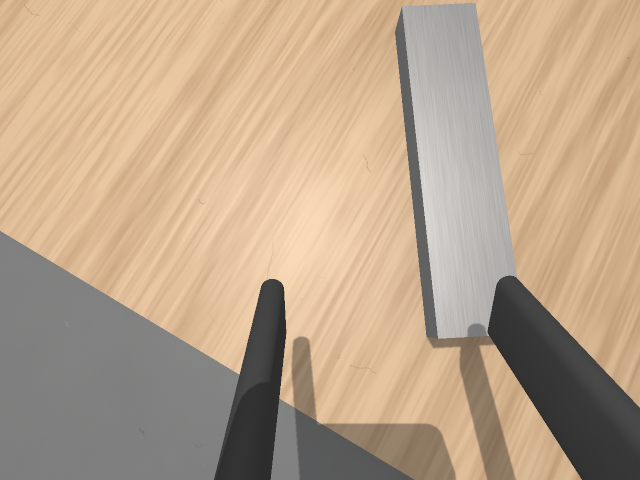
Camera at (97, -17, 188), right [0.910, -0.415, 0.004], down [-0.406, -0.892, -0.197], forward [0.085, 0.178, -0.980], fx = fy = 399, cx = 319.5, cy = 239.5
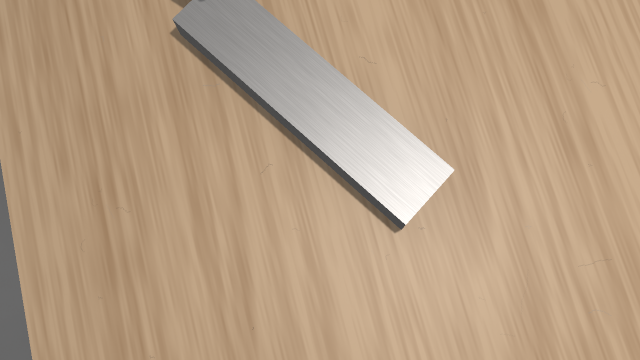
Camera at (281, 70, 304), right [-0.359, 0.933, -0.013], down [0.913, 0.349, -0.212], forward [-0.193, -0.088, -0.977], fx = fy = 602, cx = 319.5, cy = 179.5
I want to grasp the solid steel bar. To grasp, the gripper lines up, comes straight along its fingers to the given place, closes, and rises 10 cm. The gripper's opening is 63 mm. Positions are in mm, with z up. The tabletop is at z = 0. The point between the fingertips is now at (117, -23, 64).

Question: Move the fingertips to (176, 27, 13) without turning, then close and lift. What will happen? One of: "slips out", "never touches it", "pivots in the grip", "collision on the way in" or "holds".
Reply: holds

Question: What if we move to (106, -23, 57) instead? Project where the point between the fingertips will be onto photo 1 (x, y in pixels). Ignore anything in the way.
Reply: (351, 324)
